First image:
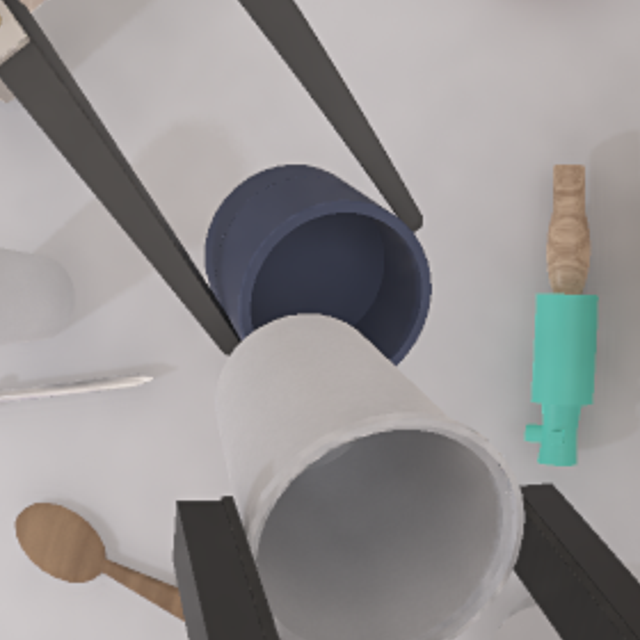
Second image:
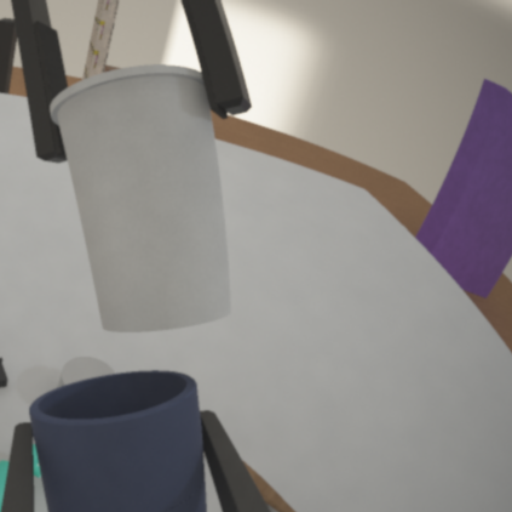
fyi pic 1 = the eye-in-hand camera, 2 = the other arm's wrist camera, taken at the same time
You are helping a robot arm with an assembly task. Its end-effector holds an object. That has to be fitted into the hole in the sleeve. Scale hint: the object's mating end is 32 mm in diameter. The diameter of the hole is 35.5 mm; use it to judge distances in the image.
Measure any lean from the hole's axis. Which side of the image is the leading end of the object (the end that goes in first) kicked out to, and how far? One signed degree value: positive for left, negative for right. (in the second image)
2°

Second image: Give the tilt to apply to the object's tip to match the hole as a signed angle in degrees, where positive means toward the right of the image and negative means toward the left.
+2°

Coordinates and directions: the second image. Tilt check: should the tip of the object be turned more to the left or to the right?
right

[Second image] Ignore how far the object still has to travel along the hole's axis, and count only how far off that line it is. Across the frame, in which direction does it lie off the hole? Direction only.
right

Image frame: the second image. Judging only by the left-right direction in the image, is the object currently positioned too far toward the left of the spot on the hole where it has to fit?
No

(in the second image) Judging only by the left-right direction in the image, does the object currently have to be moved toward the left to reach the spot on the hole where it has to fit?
Yes

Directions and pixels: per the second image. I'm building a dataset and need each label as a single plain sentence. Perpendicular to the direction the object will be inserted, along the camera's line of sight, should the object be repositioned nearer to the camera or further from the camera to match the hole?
It should be repositioned nearer to the camera.

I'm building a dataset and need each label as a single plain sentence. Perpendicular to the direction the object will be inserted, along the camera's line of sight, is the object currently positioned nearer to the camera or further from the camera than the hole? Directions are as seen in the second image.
It is positioned further from the camera.

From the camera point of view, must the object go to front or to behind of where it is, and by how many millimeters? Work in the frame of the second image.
To front, 6.9 mm
